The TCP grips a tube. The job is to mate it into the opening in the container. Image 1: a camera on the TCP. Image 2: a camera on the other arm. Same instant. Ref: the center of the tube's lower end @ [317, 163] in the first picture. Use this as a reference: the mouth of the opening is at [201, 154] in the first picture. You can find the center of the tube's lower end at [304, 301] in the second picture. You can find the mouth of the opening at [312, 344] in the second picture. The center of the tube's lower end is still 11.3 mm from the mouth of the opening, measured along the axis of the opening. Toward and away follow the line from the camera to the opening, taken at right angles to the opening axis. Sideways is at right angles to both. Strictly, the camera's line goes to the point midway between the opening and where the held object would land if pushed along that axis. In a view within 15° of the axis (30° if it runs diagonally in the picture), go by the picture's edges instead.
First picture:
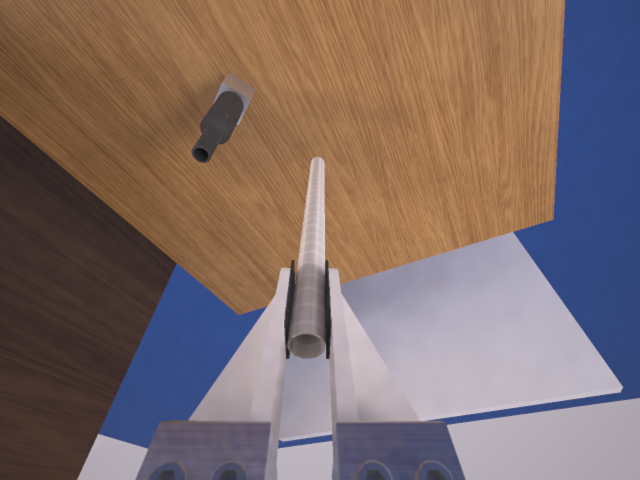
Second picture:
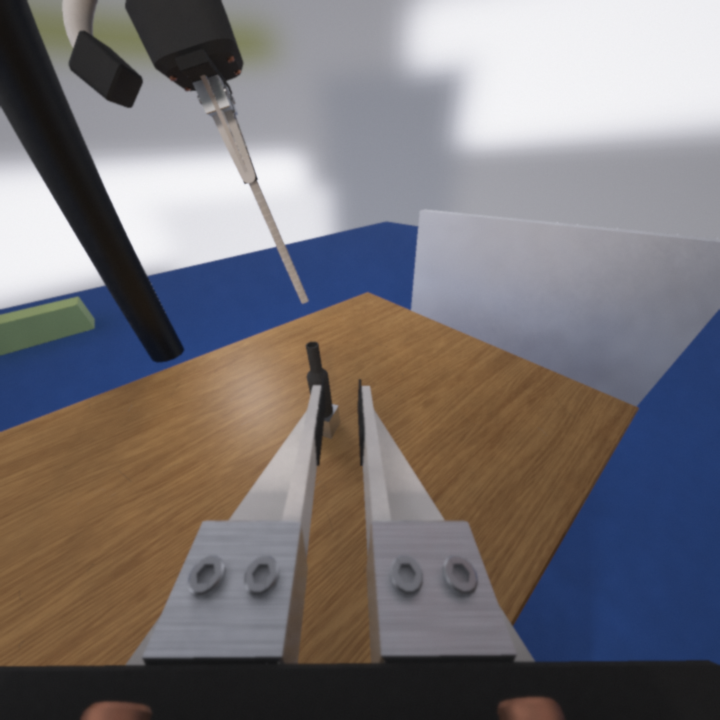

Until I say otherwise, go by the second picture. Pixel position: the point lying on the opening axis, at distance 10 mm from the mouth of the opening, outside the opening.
[310, 336]
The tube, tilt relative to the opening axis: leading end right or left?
Right
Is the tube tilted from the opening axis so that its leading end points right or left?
Right
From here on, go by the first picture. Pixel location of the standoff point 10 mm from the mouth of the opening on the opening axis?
[196, 161]
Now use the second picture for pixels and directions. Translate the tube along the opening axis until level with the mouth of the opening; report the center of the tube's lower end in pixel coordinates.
[306, 309]
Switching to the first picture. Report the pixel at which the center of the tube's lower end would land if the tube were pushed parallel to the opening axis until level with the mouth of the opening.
[317, 155]
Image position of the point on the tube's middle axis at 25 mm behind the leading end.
[316, 175]
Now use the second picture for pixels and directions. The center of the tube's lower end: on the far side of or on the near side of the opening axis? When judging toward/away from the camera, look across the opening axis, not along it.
Far side
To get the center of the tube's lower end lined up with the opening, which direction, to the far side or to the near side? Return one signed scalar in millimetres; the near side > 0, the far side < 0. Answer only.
80
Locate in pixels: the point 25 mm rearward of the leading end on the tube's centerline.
[296, 282]
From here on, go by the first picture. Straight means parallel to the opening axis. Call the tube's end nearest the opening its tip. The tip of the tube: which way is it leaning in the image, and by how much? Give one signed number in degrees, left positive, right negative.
-6°
